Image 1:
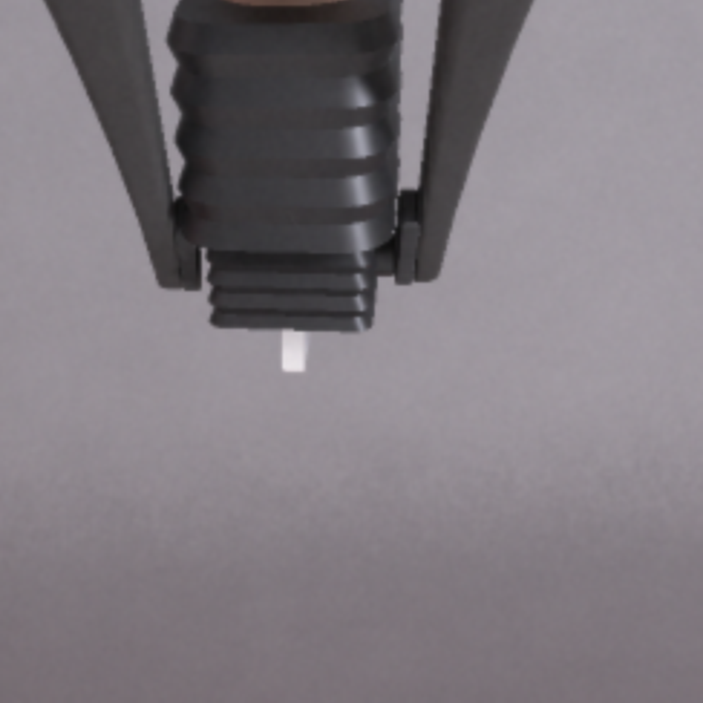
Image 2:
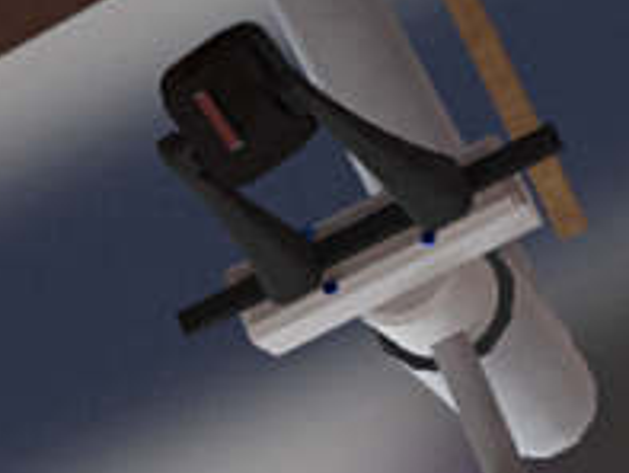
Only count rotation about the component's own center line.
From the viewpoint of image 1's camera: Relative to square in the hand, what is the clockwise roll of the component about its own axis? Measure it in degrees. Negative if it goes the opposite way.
7
